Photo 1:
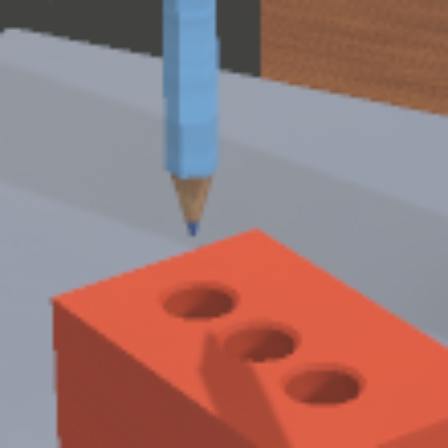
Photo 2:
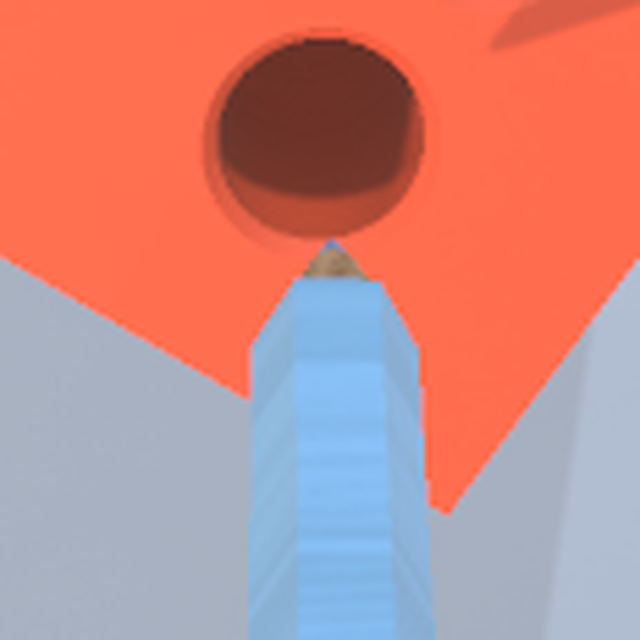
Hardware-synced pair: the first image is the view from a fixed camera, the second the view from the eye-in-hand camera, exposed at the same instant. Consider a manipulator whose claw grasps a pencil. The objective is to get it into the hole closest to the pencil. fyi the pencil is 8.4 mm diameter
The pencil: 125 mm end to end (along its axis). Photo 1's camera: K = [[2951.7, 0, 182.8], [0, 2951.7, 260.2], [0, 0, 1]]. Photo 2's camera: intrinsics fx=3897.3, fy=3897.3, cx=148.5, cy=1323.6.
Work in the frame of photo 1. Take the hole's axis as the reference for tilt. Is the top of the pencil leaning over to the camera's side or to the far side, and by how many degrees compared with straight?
To the far side, 2 degrees.
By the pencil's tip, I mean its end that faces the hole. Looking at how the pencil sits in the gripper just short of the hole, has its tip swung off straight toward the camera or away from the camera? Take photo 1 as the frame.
Its tip has swung 2° toward the camera.
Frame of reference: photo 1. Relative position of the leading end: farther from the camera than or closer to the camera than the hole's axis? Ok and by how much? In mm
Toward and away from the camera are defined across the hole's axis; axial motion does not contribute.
Farther, 0.3 mm
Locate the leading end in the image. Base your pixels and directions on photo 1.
[193, 235]
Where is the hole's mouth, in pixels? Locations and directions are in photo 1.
[198, 299]
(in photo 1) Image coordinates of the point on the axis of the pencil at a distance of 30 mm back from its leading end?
[190, 59]
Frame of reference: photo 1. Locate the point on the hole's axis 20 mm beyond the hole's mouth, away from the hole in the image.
[196, 188]
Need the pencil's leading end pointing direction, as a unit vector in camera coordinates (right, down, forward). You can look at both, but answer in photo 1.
[0.02, 0.90, 0.43]
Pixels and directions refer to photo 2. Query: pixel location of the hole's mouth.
[321, 147]
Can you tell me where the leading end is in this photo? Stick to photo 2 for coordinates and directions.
[332, 247]
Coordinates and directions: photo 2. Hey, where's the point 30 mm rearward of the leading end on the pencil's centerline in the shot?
[339, 523]
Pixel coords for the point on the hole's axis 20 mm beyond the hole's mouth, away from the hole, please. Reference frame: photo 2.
[340, 303]
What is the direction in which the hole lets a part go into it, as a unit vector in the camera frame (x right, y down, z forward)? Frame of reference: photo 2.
[-0.01, -0.63, 0.77]
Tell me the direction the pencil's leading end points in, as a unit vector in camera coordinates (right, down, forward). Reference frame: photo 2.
[0.03, -0.64, 0.77]
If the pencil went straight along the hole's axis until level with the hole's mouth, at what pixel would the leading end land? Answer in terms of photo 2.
[322, 160]
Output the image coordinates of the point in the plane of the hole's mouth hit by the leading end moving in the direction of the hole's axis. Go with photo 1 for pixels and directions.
[194, 299]
